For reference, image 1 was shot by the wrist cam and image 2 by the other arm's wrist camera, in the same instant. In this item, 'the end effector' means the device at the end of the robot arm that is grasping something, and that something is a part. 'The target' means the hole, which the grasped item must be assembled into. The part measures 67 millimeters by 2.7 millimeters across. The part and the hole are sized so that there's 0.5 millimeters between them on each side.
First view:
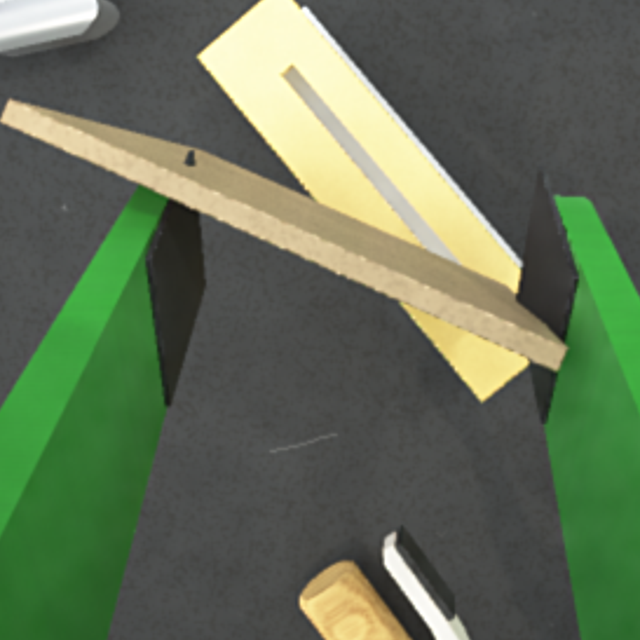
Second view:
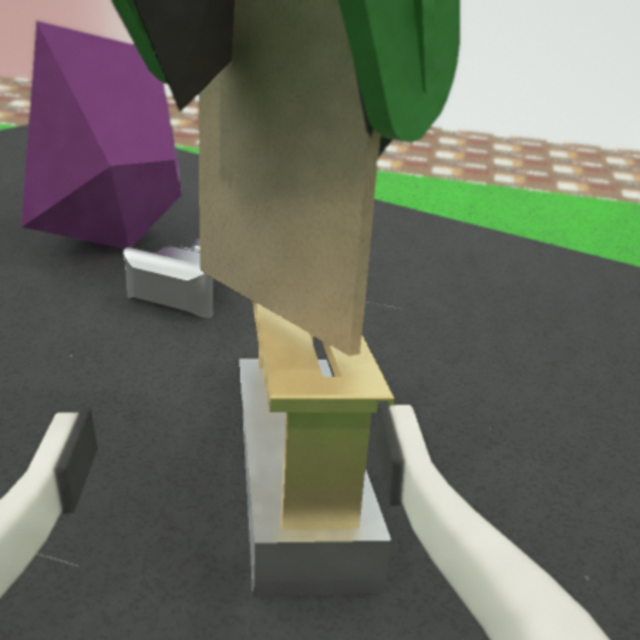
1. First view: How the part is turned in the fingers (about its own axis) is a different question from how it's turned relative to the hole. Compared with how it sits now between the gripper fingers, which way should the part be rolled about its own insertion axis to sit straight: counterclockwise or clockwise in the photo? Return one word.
counterclockwise
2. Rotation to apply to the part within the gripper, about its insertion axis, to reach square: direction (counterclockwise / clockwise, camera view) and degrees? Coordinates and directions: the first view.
counterclockwise, 21°
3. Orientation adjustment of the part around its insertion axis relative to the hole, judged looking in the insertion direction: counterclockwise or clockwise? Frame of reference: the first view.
clockwise
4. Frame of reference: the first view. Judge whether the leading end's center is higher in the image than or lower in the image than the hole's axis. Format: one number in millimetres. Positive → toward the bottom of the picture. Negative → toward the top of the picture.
+5.5
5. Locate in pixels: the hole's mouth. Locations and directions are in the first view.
(392, 195)
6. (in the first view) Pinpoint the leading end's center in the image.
(349, 222)
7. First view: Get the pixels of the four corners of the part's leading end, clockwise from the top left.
(203, 151), (507, 285), (501, 297), (198, 163)
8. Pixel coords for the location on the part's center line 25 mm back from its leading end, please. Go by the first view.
(333, 224)
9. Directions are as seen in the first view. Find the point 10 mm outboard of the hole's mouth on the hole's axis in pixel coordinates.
(389, 194)
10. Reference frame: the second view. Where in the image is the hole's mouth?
(312, 319)
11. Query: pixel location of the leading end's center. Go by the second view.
(268, 307)
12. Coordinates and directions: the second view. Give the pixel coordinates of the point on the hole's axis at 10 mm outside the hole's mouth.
(314, 276)
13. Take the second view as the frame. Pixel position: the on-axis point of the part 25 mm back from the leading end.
(272, 195)
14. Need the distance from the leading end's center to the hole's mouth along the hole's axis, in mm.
2.3
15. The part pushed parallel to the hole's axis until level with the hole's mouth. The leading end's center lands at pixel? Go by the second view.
(268, 316)
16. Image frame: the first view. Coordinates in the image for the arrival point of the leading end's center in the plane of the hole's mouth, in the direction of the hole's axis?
(350, 222)
